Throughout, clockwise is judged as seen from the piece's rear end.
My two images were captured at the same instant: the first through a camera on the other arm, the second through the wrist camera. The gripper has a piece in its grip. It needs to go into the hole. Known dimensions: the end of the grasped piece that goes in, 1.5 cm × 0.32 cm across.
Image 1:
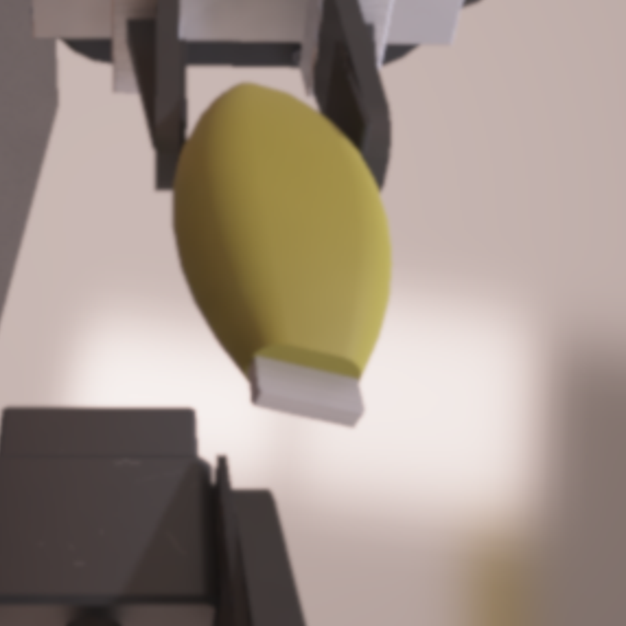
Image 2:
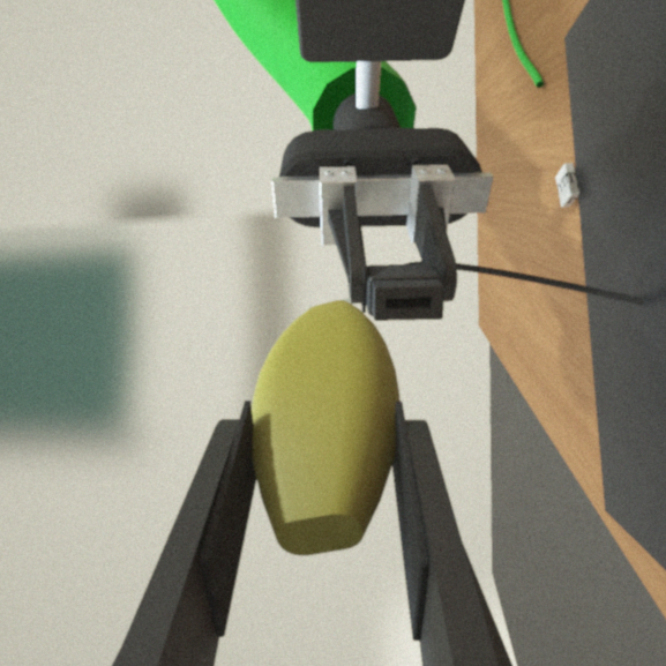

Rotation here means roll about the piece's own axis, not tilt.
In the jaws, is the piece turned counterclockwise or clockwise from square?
Counterclockwise
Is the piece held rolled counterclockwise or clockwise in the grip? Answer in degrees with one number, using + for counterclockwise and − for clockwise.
16
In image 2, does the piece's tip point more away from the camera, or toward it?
Away
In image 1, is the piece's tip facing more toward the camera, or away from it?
Toward
